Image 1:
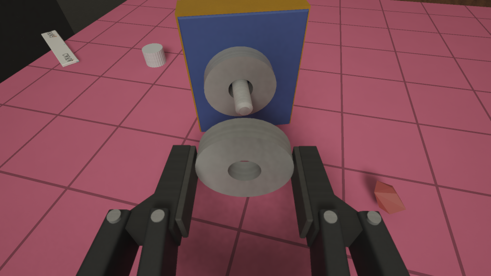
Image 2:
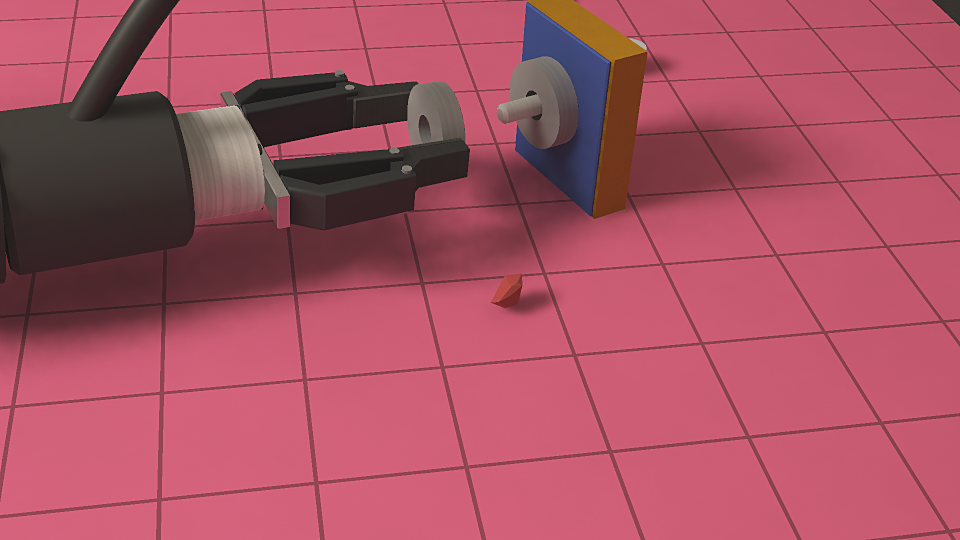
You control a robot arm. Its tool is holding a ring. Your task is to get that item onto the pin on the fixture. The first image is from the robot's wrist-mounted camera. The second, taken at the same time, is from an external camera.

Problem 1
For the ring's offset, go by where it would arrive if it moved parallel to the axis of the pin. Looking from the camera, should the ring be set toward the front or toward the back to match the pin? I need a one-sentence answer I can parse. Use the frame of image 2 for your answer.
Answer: It should be set toward the front.
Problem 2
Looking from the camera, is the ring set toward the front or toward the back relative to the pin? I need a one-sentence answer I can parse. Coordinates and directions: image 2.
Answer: It is set toward the back.
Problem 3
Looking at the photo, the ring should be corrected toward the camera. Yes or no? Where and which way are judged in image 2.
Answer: Yes
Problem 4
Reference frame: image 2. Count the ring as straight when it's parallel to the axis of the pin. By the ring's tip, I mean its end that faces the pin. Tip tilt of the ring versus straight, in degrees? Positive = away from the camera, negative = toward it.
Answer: -4°
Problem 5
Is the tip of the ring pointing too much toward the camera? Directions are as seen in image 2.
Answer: Yes
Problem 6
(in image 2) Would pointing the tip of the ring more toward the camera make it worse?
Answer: Yes
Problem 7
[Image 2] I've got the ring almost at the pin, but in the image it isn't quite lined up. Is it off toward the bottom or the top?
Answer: top
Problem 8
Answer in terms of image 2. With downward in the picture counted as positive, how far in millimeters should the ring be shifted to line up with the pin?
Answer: +1.0 mm
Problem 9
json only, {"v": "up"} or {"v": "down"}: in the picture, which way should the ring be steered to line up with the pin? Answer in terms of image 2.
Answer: {"v": "down"}
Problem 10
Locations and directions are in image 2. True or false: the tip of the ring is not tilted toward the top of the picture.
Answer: True
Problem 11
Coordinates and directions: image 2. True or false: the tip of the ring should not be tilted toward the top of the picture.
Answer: False
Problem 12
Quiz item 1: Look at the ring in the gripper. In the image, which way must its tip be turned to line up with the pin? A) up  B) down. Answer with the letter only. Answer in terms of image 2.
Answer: A
